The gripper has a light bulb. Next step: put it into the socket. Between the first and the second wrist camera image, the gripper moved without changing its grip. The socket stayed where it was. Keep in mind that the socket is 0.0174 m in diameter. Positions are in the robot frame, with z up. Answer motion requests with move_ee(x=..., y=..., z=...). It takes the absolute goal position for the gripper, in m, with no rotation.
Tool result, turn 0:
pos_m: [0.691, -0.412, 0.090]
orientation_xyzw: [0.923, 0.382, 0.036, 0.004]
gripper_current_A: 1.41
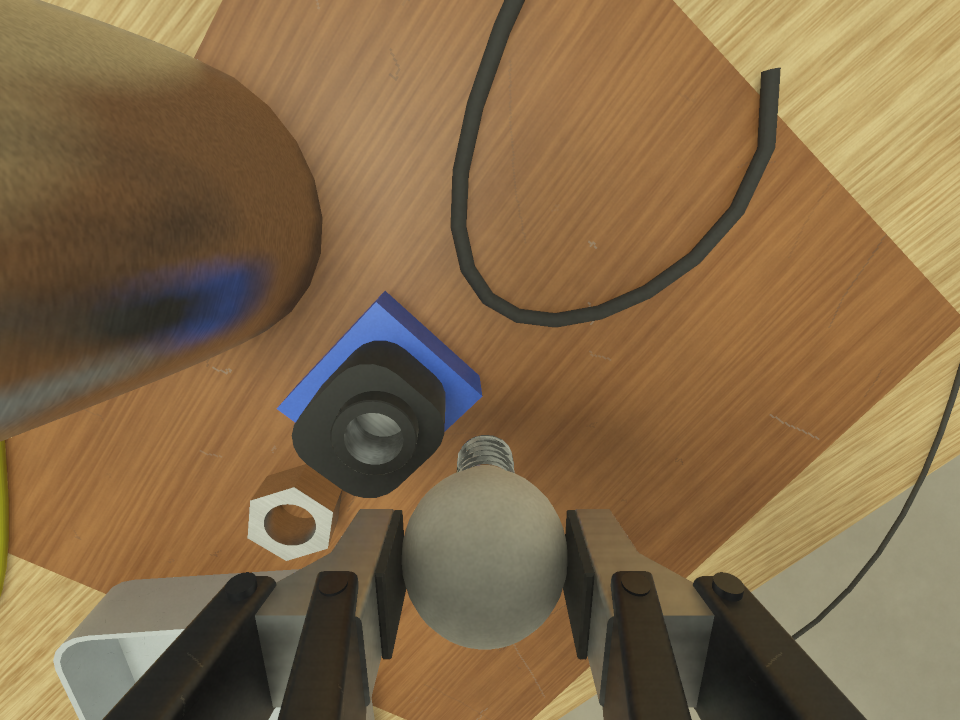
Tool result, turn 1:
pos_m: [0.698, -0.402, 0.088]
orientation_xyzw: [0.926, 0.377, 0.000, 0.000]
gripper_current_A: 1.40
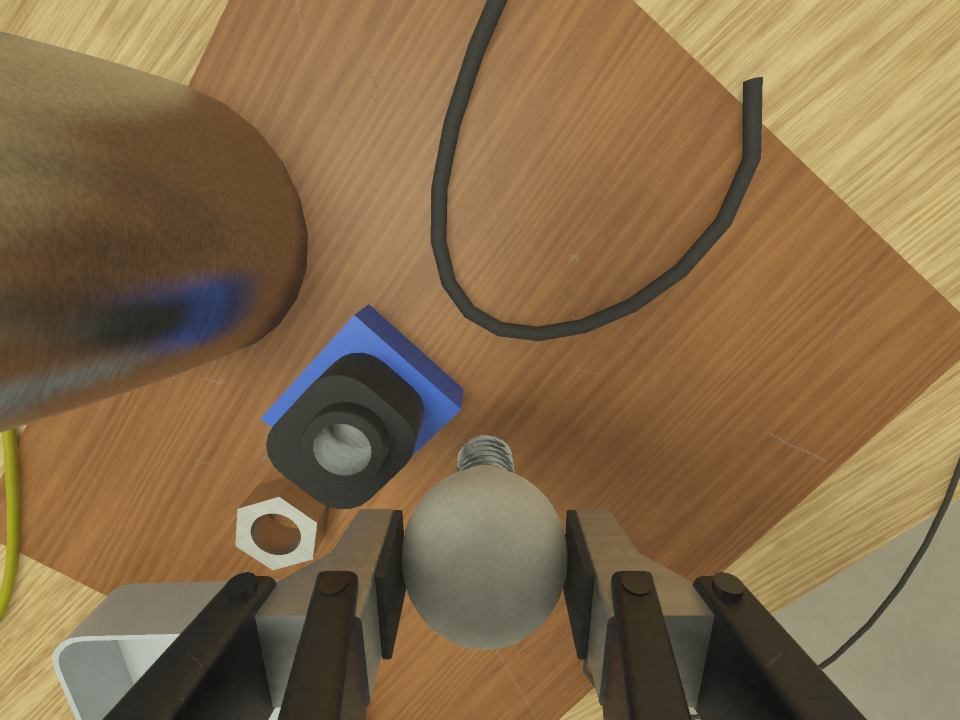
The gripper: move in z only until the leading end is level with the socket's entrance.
move_ee(x=0.698, y=-0.402, z=0.088)
